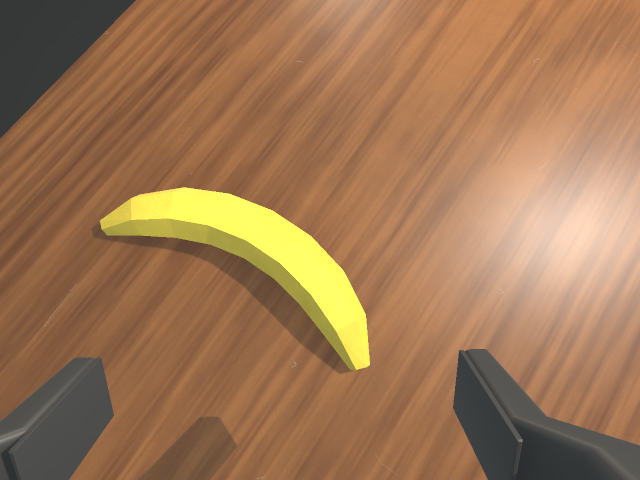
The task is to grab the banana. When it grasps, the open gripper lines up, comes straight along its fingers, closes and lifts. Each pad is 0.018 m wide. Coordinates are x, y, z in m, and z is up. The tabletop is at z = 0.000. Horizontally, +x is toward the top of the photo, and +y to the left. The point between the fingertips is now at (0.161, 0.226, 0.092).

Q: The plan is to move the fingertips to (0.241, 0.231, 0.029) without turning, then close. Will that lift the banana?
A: No.
